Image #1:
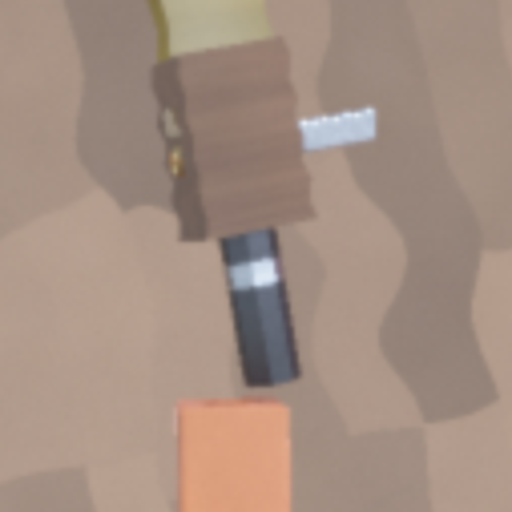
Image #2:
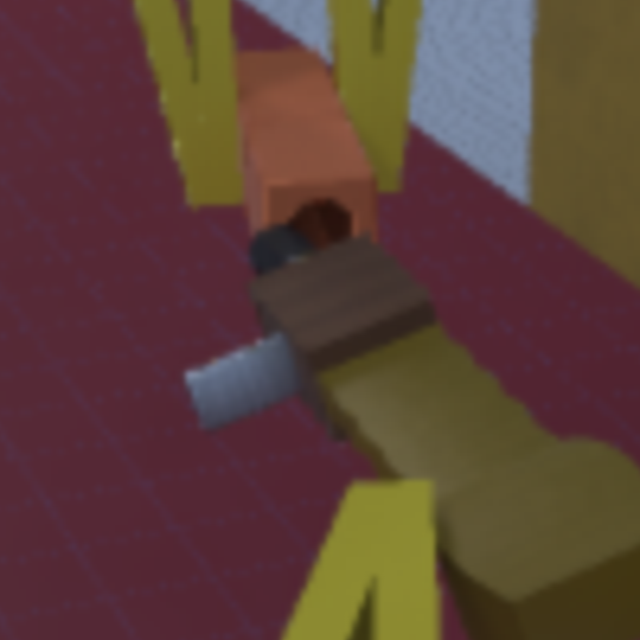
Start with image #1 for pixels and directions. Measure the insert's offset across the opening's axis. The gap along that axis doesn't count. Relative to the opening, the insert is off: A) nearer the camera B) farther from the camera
B
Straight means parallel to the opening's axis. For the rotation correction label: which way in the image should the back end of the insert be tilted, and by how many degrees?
Right, 8.8°
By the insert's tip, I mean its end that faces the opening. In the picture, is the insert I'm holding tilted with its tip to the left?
No
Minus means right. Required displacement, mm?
3.5 mm
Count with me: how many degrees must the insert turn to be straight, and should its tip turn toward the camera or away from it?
4.0 degrees, toward the camera.
